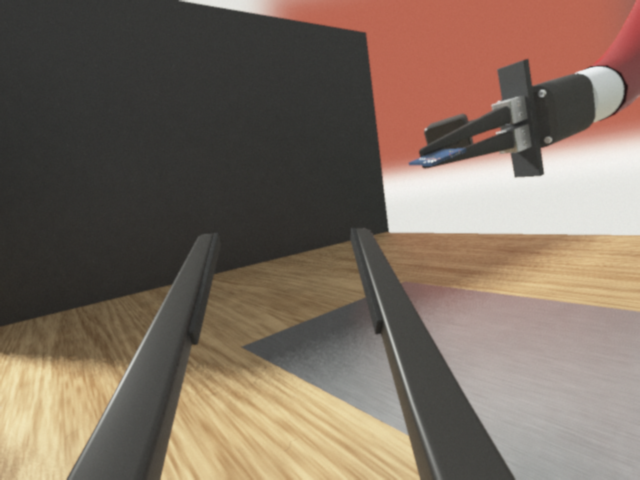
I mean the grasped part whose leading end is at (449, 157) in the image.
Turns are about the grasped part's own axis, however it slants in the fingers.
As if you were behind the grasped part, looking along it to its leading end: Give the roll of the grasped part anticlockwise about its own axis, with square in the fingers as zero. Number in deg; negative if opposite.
-4

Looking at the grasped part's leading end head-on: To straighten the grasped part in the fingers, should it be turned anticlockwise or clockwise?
Clockwise

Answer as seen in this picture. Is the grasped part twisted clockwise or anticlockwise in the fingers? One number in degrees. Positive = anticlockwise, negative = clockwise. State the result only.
4
